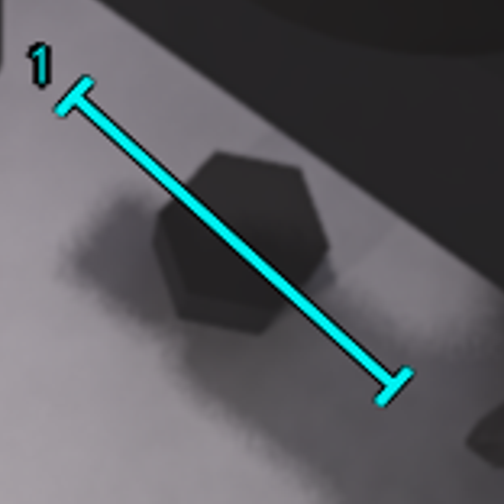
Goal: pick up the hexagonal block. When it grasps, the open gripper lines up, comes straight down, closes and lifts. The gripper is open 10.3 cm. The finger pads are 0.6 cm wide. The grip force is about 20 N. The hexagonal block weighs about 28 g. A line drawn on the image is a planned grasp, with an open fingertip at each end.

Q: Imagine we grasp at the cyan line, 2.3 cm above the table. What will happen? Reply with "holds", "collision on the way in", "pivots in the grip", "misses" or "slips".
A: holds
